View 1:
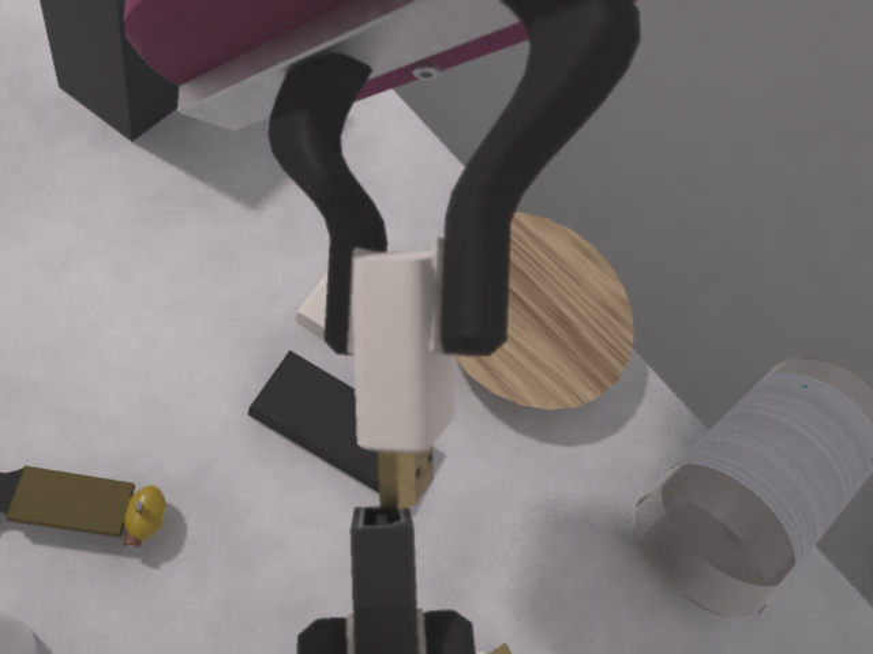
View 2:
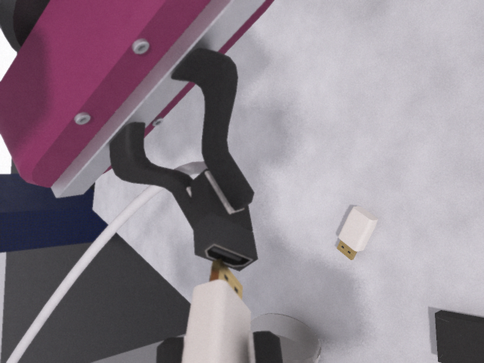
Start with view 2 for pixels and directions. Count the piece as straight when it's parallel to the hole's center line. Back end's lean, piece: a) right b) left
b
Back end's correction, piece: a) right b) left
a
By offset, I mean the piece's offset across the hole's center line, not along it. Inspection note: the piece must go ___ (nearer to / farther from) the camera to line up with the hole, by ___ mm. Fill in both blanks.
Nearer to, 4.9 mm
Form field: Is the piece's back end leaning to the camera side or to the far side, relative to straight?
The back end leans 9° to the camera side.
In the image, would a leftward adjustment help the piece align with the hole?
No
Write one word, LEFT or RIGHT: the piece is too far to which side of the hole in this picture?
LEFT
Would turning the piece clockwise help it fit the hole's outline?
No.
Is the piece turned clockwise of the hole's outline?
Yes.
